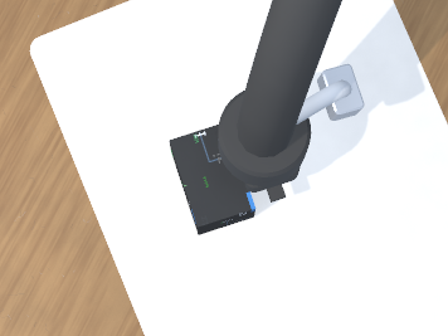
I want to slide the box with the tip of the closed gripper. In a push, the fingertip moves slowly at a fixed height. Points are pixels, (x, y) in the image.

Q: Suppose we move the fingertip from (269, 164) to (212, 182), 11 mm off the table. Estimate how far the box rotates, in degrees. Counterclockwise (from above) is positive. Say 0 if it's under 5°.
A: 0
